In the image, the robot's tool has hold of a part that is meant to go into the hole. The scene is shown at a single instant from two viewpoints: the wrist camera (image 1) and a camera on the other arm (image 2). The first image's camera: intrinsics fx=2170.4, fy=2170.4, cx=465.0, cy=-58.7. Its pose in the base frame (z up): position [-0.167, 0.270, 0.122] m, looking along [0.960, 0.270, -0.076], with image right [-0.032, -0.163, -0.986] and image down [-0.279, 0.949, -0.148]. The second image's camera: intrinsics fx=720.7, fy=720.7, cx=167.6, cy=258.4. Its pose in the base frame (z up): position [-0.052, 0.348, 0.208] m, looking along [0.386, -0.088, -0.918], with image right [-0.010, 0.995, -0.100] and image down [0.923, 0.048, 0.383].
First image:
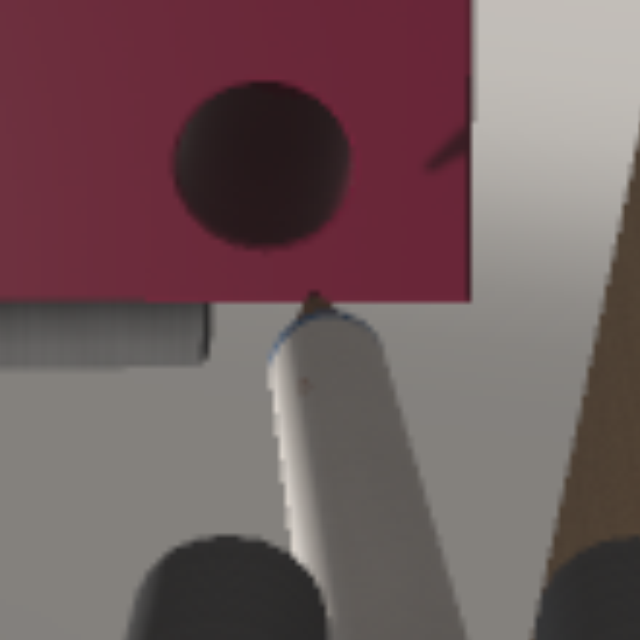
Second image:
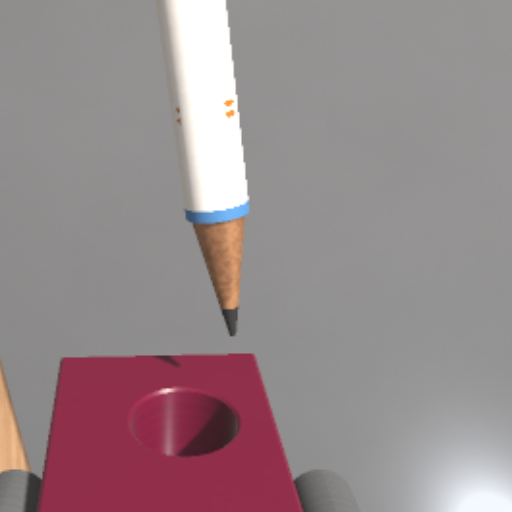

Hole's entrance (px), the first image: (265, 165)
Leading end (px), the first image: (313, 296)
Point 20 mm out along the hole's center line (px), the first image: (245, 262)
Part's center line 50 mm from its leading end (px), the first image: (363, 539)
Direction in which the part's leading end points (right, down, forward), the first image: [-0.13, -0.13, 0.98]
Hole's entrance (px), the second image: (184, 419)
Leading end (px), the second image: (232, 334)
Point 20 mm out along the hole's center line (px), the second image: (186, 293)
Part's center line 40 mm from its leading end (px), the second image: (195, 45)
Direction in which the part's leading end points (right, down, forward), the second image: [0.14, 0.94, 0.30]
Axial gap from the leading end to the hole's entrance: 10.9 mm
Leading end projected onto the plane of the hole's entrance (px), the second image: (229, 399)
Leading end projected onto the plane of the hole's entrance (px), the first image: (320, 242)
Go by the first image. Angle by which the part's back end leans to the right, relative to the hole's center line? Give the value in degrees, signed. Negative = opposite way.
5
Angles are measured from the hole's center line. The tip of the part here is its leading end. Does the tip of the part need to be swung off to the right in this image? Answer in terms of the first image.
Yes.
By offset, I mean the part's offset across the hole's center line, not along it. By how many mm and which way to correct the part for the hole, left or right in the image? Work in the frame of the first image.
5.8 mm left
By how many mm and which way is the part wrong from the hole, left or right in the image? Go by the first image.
5.8 mm right
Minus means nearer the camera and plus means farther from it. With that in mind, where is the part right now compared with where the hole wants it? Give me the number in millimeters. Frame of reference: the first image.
+6.3 mm
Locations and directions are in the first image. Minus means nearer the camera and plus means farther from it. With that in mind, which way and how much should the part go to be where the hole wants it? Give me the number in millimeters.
-6.3 mm
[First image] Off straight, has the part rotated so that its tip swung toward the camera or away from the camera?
Away from the camera
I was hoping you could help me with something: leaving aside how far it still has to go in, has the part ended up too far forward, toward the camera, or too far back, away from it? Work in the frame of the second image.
back
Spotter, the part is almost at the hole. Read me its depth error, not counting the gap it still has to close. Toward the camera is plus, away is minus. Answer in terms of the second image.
-5.6 mm
